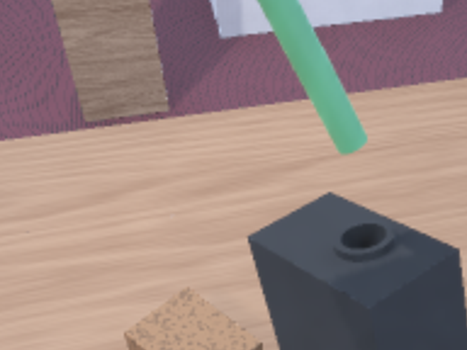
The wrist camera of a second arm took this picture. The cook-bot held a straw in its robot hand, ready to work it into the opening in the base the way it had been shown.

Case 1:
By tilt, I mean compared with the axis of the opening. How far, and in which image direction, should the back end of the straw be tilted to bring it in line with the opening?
15° to the right
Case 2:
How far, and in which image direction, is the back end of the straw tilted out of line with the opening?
15° to the left
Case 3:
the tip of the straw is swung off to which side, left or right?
right
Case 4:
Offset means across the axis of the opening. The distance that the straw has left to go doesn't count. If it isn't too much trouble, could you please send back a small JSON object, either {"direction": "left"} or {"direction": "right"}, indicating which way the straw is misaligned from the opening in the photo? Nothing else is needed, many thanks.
{"direction": "right"}
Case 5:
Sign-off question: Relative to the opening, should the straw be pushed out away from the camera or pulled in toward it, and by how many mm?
In toward the camera, 4.9 mm
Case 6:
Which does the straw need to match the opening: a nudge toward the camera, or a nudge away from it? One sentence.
It needs a nudge toward the camera.
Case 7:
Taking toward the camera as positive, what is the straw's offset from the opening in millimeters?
-4.9 mm
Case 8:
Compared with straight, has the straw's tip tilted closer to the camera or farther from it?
Farther from the camera.
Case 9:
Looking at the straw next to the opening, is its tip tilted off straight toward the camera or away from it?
Its tip is tilted off away from the camera.
